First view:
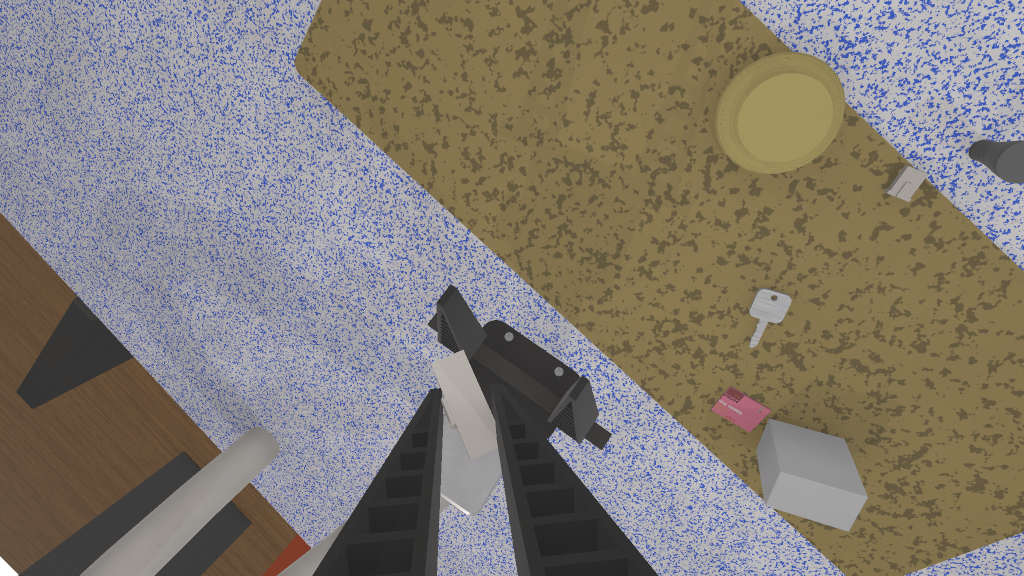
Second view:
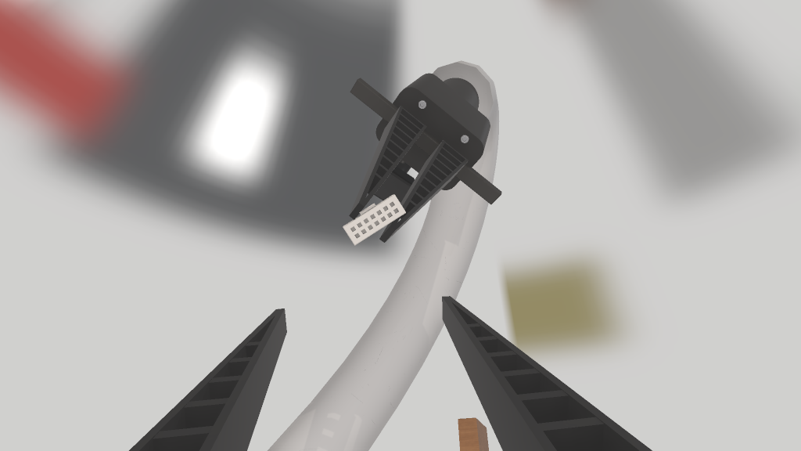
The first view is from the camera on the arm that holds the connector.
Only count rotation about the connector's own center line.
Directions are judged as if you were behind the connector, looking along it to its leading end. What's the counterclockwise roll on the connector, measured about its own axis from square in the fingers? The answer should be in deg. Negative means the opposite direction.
+20
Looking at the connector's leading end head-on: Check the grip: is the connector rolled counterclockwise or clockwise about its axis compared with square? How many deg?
Clockwise, 20°
